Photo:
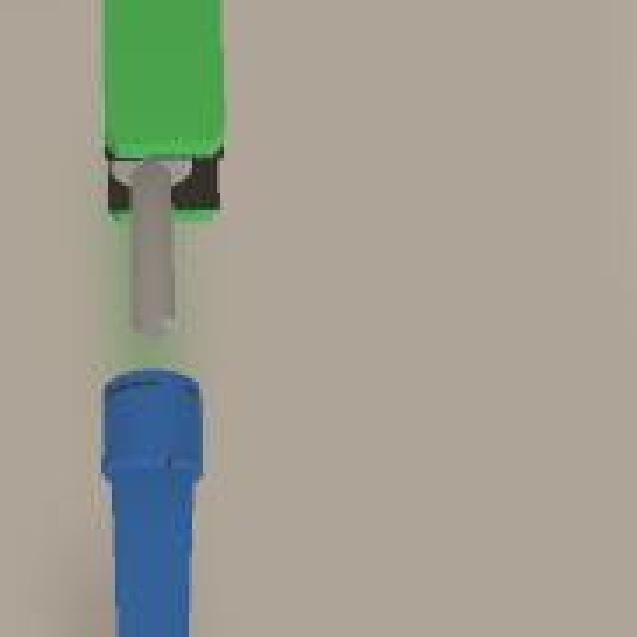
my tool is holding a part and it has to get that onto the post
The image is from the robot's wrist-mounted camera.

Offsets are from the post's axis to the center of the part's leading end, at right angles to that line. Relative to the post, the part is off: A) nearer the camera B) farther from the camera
B
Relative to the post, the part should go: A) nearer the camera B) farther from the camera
A
